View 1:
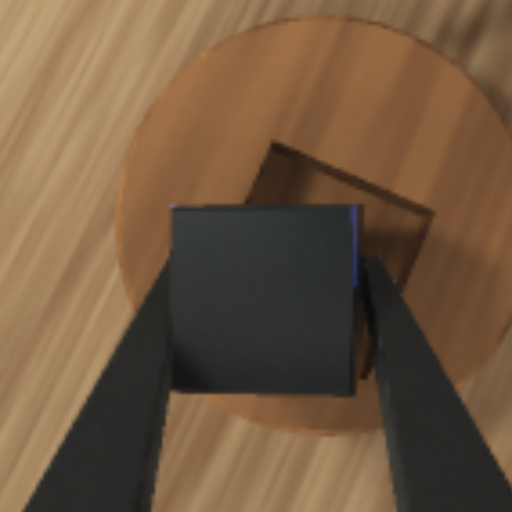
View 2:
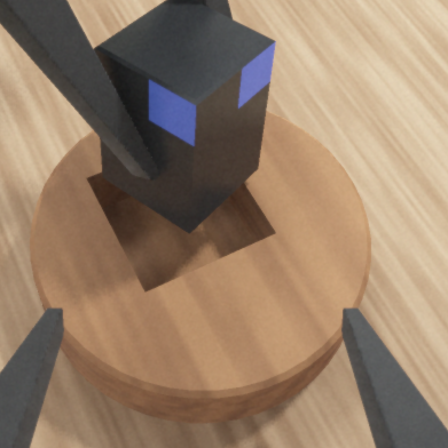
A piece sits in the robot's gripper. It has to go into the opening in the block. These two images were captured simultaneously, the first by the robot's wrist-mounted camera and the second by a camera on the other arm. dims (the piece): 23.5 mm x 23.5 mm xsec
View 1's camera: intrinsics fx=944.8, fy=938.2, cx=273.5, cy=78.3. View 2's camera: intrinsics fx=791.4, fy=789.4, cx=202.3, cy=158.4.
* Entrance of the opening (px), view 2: [179, 205]
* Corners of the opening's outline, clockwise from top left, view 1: [273, 139], [436, 211], [366, 381], [198, 303]
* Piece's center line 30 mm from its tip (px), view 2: [185, 65]

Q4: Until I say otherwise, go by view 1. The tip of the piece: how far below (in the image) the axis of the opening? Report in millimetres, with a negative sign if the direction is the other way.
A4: +3.1

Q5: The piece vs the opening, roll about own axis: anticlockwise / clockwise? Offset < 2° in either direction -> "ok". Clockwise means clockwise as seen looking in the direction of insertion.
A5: Anticlockwise

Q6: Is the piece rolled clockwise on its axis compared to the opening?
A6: No
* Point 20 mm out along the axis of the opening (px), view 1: [324, 253]

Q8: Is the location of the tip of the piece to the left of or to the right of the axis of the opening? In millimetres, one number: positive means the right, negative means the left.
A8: -4.3

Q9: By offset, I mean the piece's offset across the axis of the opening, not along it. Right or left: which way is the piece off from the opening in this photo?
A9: It's off to the left.
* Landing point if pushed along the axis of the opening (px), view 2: [181, 184]
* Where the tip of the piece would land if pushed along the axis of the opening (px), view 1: [292, 276]

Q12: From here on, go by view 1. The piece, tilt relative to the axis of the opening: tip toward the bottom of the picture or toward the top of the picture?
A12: Up

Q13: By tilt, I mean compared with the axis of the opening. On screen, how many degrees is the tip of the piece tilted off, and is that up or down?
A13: 5°, up
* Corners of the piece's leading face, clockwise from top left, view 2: [106, 179], [174, 124], [254, 170], [189, 232]
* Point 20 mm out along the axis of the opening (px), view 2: [180, 151]

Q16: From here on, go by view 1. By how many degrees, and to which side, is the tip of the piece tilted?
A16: 8° to the right

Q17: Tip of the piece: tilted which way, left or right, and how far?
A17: 8° to the right
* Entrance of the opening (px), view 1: [318, 257]
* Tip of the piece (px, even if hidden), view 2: [181, 175]
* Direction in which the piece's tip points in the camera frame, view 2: [-0.04, 0.69, 0.72]
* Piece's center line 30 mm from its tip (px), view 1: [266, 295]
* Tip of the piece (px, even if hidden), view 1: [293, 275]
